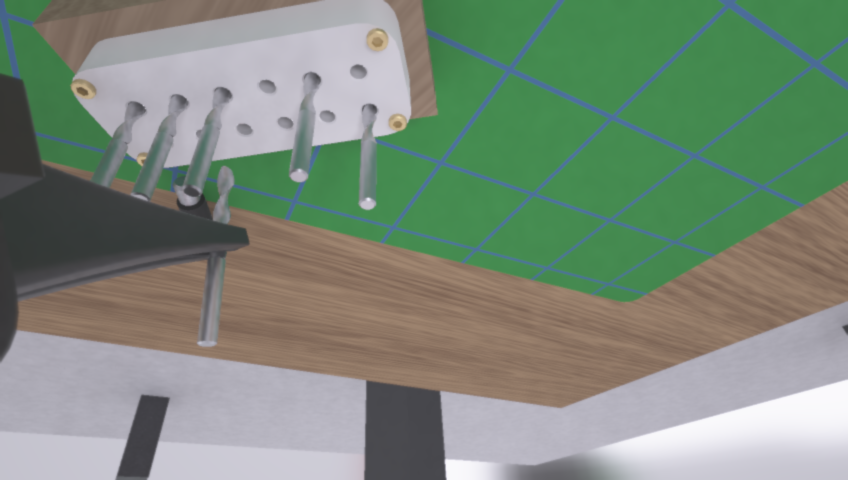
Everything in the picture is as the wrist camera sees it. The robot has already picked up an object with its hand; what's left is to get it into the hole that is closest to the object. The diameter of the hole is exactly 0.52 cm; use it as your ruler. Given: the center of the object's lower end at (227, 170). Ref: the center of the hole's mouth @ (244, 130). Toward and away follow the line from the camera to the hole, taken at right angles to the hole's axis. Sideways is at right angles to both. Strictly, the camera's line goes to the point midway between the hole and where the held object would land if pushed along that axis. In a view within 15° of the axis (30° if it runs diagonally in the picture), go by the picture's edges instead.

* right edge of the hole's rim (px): (251, 132)
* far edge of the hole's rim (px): (242, 135)
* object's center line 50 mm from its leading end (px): (209, 325)
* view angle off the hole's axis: 44°
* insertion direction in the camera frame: [-0.05, -0.81, 0.58]
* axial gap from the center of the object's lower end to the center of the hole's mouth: 21.1 mm
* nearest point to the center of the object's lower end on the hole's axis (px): (232, 174)
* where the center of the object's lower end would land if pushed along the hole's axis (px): (239, 125)
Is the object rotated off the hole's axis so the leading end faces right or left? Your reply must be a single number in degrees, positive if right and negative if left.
-7
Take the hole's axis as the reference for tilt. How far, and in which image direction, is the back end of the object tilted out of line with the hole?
7° to the right
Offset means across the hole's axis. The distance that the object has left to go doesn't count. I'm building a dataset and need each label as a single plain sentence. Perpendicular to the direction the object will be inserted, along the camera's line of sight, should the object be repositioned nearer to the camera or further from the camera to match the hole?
It should be repositioned further from the camera.
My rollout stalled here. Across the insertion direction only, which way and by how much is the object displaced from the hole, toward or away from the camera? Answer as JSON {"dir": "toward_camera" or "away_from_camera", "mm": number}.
{"dir": "toward_camera", "mm": 1.4}
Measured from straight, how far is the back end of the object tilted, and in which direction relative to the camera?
9°, away from the camera
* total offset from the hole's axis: 2.3 mm
